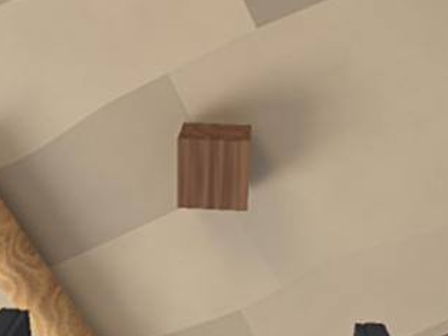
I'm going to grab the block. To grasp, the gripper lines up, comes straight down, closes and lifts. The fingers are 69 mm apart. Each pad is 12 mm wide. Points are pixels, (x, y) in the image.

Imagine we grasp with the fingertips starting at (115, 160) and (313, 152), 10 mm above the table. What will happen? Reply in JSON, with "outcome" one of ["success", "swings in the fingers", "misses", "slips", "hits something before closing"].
{"outcome": "success"}
